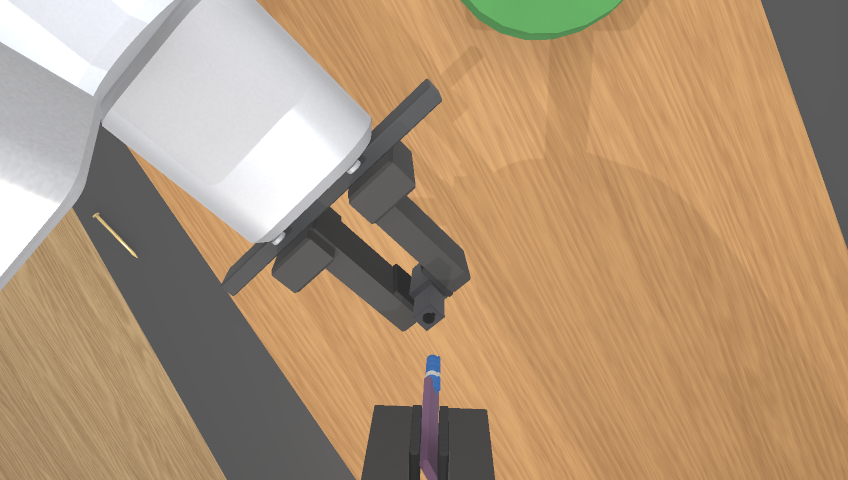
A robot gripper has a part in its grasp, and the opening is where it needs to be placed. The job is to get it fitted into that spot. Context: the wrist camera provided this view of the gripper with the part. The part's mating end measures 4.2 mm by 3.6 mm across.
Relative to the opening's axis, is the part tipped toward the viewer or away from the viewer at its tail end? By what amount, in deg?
toward, 4°
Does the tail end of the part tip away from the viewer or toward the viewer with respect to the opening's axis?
toward
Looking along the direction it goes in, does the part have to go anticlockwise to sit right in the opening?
Yes
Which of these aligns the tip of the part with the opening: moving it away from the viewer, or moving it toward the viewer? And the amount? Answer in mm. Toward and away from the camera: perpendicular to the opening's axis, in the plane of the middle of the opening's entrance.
toward, 3 mm
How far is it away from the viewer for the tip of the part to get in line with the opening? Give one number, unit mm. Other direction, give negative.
-3
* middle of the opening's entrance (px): [428, 318]
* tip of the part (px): [432, 359]
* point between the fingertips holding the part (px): [429, 438]
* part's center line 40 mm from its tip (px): [428, 453]
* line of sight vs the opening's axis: 30°
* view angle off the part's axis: 31°
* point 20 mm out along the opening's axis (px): [426, 352]
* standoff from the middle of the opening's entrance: 19 mm
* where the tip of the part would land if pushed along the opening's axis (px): [433, 327]
